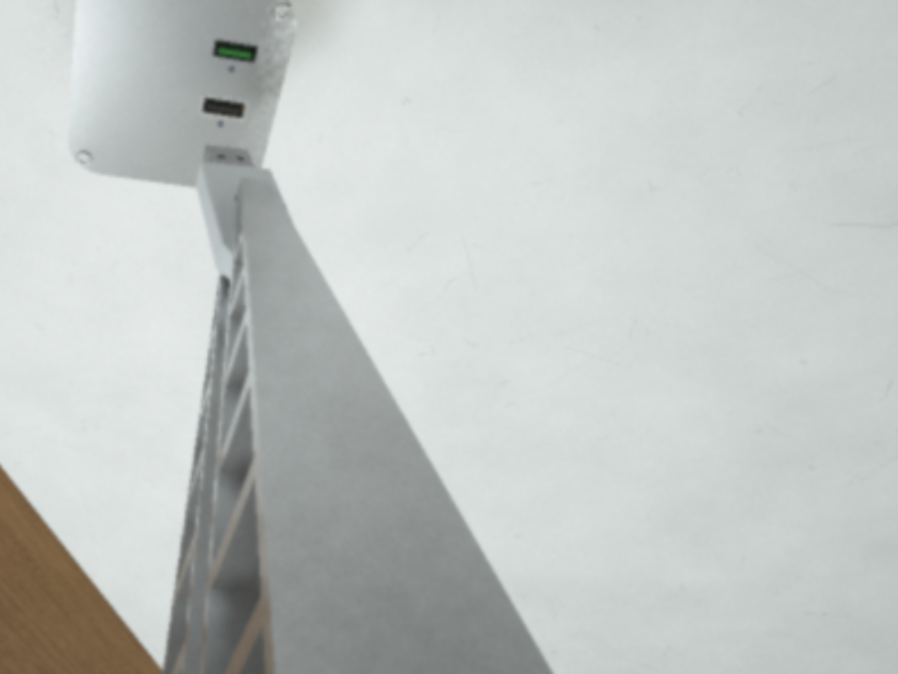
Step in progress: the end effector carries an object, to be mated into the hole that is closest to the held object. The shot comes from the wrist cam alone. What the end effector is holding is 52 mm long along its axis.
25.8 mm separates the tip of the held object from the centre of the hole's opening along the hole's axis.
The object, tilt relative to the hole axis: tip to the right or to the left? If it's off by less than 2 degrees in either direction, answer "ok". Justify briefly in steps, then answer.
Tip at (225,153)
10 mm back along its center line: (231,173)
If it were straight, that would be at (226,172)
The difference has a component of 4.9 px to the right
At about 3.84 px/mm, that's 4.9 / 3.84 = 1.3 mm
Its rear end leans asin(1.3 / 10) = 7° that way, so its tip points to the left
Answer: Left

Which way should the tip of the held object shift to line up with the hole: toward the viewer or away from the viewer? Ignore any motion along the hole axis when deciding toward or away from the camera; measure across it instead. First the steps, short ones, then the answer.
Tip at (225,153), hole at (223,107)
Gap along the axis ≈ 25.8 mm
Pushed straight in, it lands at (222,112)
Its miss has a component of 4.6 px away from the viewer
Scale that way ≈ 3.0 px/mm
Offset = 4.6 / 3.0 = 1.5 mm
Answer: Toward

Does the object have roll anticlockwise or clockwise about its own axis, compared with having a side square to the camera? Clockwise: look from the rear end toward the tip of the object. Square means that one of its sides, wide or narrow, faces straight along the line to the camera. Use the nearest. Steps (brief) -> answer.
Across its tip, its midline runs from (204,151) to (246,155)
Square to the camera, that would run from (204,160) to (246,146)
So it's rolled about 28° clockwise
Answer: Clockwise

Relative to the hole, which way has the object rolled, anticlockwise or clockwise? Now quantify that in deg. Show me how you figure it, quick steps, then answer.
Across its tip, its midline runs from (204,151) to (246,155)
Matched to the hole, that would run from (203,152) to (246,155)
So it's rolled about 2° clockwise
Answer: 2 degrees clockwise

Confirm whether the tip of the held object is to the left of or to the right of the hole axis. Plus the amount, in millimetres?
0.6 mm left

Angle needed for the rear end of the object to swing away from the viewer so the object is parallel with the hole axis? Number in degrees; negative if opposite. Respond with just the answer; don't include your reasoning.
-2

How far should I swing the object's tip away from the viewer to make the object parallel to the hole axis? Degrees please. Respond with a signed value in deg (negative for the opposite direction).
2
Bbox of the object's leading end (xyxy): [202, 144, 248, 162]
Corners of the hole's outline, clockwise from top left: (204,96), (246,103), (242,118), (201,112)
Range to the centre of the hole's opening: 20.6 cm
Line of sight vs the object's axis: 32 degrees
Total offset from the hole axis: 1.6 mm
